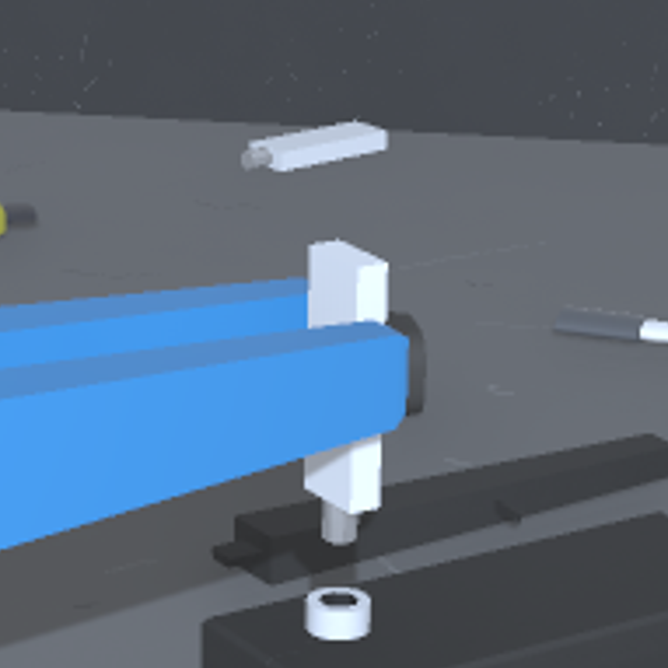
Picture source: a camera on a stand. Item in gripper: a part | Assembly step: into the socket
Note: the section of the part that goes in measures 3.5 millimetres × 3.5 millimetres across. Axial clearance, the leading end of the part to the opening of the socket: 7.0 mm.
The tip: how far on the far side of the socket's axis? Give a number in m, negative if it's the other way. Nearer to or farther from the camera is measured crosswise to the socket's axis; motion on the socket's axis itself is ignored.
0.000
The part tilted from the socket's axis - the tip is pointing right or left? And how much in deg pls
0°
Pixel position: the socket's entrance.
(338, 599)
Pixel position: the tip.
(339, 537)
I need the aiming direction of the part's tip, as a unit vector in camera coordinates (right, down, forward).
[-0.04, 0.93, 0.36]
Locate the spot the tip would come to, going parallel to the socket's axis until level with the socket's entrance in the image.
(337, 599)
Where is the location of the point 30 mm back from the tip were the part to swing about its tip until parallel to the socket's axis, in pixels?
(348, 265)
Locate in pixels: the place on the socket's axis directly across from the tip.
(340, 538)
